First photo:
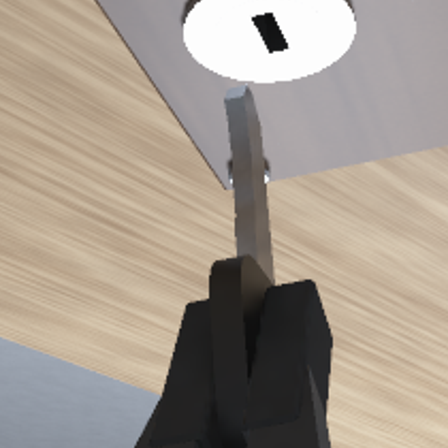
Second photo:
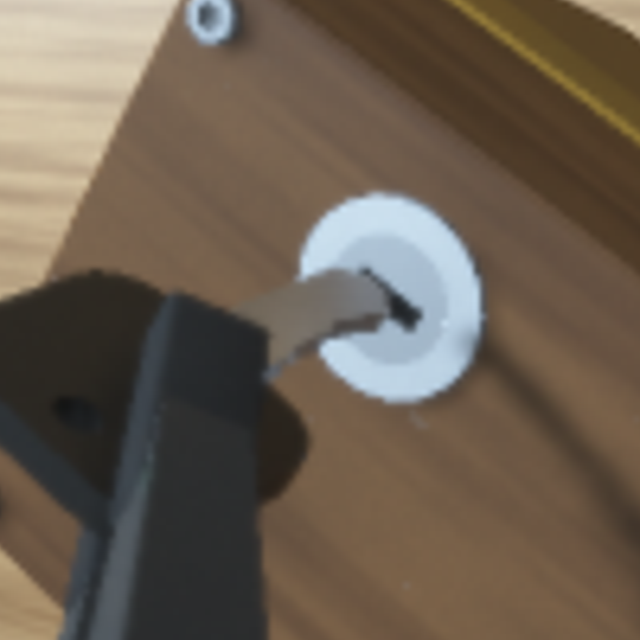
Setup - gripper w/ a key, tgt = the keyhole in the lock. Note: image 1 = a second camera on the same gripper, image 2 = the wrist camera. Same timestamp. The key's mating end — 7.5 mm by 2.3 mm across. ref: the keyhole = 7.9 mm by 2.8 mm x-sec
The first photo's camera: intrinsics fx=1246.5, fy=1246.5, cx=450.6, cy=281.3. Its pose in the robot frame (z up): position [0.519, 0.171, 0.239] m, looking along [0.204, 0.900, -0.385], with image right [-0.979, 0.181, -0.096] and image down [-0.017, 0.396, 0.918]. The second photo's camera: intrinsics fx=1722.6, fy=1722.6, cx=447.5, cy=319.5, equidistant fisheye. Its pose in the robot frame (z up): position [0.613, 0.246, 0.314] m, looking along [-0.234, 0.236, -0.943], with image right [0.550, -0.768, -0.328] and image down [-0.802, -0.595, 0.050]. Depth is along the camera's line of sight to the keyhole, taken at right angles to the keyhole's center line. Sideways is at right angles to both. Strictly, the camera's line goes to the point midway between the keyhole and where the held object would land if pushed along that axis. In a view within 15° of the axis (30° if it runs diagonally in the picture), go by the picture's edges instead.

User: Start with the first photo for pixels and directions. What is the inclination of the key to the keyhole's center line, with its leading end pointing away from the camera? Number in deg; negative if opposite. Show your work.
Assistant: If it were straight, the key would be seen about 56° from end-on
It's seen about 56° from end-on
Its back end leans 56 - 56 = 0°
So: 0
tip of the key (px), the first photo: (240, 91)
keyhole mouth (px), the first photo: (270, 32)
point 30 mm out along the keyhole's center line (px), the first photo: (291, 251)
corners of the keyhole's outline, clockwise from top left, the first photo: (249, 16), (272, 11), (290, 48), (268, 53)
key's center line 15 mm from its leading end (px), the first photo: (249, 201)
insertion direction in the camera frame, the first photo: [-0.14, -0.90, 0.42]
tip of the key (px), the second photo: (372, 293)
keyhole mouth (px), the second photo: (387, 299)
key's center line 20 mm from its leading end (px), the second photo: (256, 345)
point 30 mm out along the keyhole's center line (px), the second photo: (216, 379)
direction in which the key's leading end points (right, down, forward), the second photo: [0.45, -0.24, 0.86]
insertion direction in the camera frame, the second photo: [0.45, -0.24, 0.86]
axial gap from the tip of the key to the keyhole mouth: 8.3 mm
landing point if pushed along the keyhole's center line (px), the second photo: (414, 274)
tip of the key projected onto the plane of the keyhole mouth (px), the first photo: (235, 34)
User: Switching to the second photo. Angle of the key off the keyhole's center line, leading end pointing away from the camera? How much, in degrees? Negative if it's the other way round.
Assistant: 0
